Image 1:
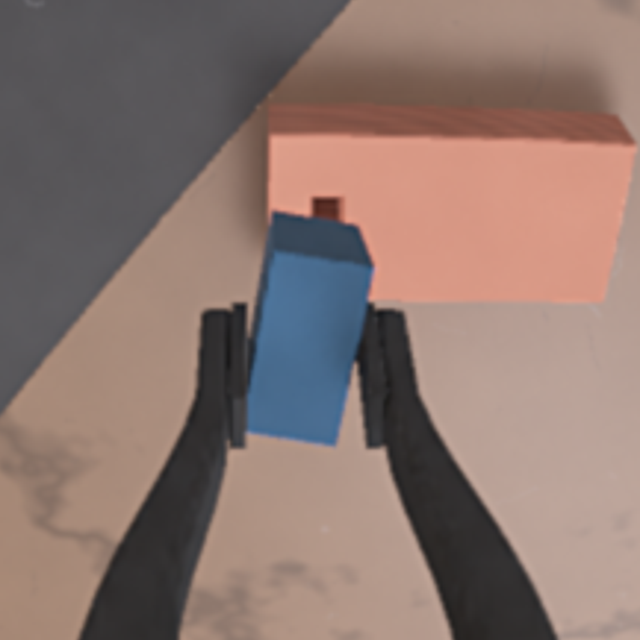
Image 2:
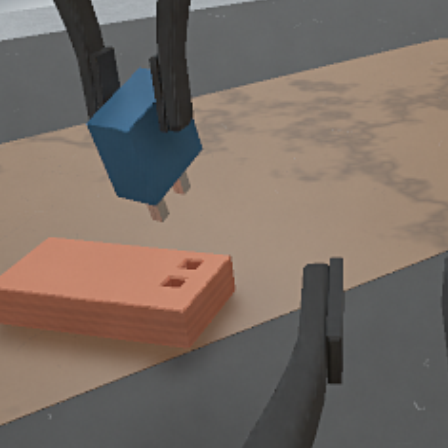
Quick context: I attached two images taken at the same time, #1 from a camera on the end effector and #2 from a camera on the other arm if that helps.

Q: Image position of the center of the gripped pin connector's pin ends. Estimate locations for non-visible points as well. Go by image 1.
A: [297, 276]

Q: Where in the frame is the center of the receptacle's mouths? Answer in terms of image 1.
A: [324, 238]

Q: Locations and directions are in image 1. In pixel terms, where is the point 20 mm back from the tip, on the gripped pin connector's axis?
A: [301, 313]

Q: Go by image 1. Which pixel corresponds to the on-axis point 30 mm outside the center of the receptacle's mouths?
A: [334, 332]

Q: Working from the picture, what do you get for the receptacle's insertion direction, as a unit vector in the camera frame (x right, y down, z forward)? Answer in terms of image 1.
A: [0.00, -0.63, 0.78]

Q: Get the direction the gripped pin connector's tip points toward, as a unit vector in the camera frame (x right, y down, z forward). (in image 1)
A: [0.01, -0.35, 0.94]

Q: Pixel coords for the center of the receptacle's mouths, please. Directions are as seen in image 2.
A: [182, 272]

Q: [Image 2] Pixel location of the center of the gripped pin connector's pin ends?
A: [172, 203]

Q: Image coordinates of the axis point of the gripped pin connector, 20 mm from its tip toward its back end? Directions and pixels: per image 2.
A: [152, 149]

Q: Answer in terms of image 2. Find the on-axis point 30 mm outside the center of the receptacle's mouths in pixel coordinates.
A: [168, 185]

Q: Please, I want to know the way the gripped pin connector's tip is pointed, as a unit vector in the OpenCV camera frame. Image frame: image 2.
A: [0.12, 0.64, 0.76]

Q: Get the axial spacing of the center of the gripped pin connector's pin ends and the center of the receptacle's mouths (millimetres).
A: 29 mm

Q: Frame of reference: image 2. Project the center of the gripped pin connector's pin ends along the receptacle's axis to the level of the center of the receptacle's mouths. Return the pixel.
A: [186, 291]

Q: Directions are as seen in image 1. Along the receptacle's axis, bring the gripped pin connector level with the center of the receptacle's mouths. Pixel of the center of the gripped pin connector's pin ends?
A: [292, 188]

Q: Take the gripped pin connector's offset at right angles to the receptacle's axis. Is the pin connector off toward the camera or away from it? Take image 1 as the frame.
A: toward

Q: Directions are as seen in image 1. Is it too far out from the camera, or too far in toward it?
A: Too far in toward the camera, 11 mm.

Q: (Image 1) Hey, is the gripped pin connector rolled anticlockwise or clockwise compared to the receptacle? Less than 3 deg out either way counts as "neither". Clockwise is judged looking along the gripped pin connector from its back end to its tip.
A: Clockwise

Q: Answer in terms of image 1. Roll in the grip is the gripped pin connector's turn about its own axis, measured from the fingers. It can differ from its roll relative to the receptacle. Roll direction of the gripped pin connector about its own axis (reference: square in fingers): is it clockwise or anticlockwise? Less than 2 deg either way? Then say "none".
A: Clockwise

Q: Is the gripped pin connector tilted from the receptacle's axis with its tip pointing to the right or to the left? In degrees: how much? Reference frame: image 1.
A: Left, 1 deg

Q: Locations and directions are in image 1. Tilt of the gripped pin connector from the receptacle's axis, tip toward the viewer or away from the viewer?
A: Away

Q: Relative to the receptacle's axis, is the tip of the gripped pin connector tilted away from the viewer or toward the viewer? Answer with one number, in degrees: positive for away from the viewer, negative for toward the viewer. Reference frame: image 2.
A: 16

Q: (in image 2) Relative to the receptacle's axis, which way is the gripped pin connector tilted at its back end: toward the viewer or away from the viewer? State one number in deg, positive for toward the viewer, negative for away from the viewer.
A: 16
